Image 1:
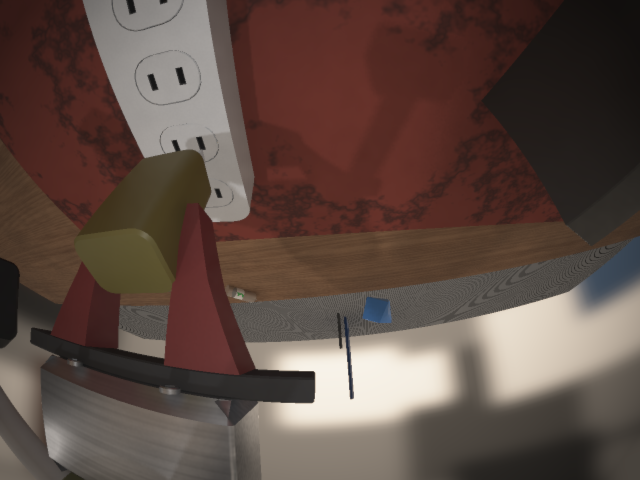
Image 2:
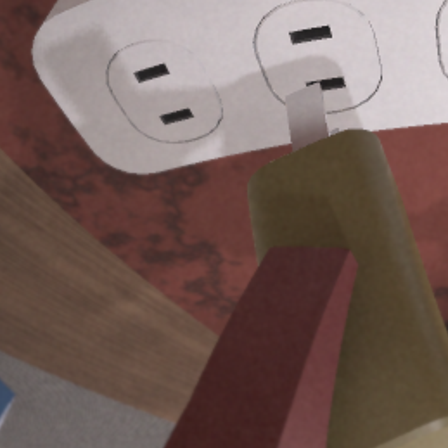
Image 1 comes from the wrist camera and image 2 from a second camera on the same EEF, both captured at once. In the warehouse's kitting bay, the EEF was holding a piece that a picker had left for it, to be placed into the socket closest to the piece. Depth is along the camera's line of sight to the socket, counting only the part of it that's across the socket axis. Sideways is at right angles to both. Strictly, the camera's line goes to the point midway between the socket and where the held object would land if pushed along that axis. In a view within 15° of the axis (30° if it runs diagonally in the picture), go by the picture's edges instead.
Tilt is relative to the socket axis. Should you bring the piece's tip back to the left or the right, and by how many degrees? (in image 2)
The right, 16.3°
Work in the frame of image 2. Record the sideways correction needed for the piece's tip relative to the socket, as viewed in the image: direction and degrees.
Right, 16.3°
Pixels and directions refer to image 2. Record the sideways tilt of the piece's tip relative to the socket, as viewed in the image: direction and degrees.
Left, 16.3°
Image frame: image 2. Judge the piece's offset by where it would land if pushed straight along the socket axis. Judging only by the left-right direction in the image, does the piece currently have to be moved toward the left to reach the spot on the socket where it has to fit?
Yes
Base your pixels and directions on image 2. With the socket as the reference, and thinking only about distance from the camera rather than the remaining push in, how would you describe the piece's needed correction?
Closer to the camera
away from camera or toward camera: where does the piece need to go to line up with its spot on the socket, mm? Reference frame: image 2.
toward camera, 3 mm
